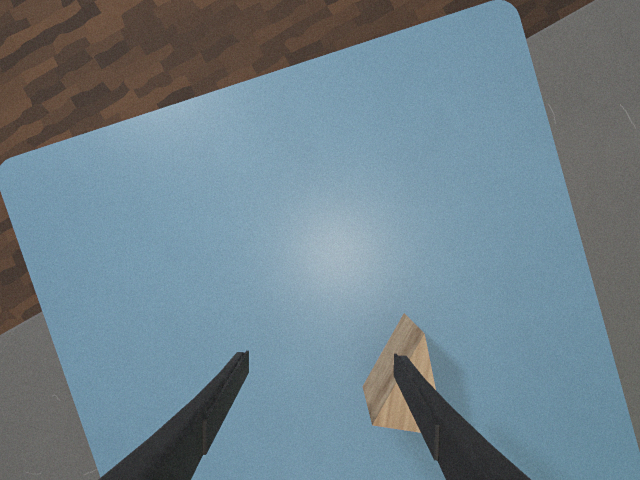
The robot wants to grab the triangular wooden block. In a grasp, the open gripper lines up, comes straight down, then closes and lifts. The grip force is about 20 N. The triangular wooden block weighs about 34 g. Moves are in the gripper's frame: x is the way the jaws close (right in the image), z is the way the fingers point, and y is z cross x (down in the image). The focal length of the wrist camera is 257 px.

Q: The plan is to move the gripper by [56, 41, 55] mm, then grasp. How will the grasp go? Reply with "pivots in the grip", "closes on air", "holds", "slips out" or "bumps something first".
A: holds

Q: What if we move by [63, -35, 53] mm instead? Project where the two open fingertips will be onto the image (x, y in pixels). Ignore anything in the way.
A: [372, 266] and [472, 268]

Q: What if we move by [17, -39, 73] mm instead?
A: [302, 256] and [390, 258]

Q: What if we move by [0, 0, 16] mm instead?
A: [258, 345] and [384, 348]
